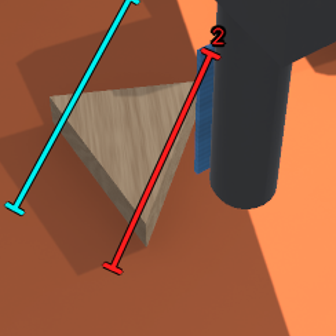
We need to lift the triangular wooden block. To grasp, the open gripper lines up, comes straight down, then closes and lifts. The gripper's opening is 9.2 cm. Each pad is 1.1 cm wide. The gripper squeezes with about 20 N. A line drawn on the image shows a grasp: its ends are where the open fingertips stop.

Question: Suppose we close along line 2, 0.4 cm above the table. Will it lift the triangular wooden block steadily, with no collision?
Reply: Yes
